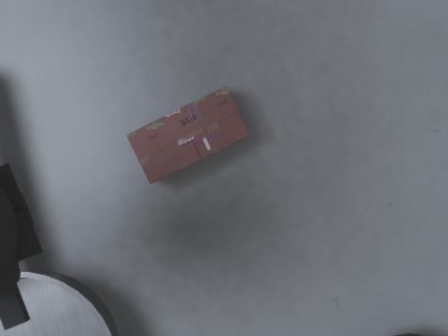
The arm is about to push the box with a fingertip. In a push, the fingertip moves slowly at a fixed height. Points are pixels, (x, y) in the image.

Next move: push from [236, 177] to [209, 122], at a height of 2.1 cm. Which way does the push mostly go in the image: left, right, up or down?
up

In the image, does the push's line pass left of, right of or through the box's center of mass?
Right of it

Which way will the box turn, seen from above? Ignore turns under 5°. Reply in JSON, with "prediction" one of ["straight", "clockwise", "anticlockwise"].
{"prediction": "anticlockwise"}
